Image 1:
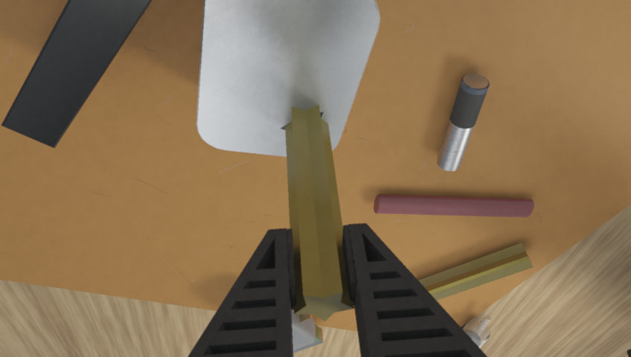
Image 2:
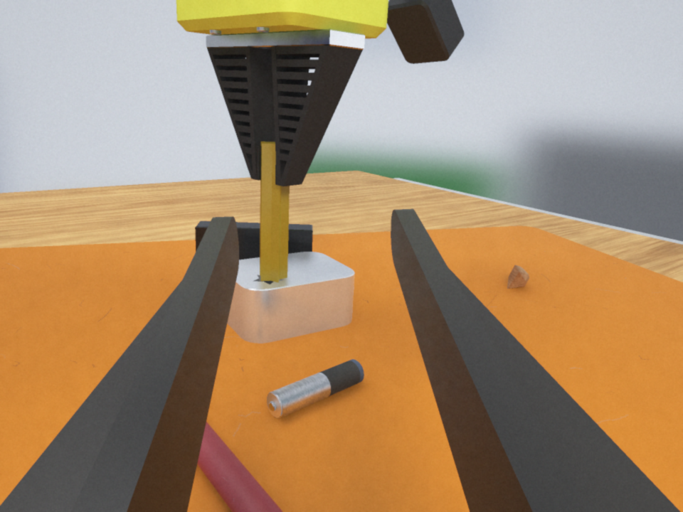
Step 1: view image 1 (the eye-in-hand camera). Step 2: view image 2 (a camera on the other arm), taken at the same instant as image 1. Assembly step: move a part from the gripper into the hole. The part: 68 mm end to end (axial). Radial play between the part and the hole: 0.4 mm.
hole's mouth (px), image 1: [304, 125]
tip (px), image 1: [306, 120]
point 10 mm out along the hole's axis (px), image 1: [306, 146]
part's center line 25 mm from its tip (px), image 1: [311, 175]
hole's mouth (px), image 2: [268, 278]
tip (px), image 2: [272, 277]
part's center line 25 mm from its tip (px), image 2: [273, 230]
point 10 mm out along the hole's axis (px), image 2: [268, 260]
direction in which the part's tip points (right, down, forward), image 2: [-0.05, 0.95, 0.29]
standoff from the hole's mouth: 0 mm
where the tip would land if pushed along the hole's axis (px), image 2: [272, 278]
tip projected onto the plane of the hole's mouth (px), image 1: [306, 119]

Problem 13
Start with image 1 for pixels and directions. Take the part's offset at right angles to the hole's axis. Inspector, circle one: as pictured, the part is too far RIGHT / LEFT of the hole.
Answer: Right

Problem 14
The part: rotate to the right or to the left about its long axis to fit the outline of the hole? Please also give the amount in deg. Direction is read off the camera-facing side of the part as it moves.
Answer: 15 deg right

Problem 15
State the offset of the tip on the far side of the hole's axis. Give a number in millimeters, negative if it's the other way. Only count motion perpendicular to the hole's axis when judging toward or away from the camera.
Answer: -2

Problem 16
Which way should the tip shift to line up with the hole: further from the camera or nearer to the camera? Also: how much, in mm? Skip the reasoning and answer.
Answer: 2 mm further
